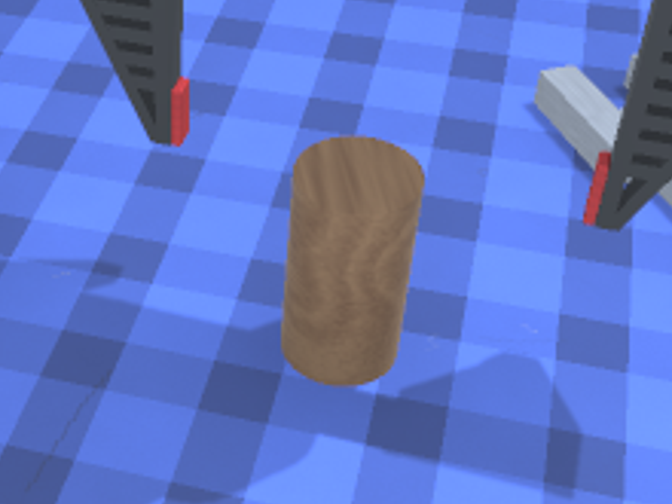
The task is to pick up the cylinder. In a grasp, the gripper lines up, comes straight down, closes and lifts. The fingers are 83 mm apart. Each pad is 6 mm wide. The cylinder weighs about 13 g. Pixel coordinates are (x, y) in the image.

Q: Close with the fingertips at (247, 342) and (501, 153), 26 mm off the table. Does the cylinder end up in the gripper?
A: Yes
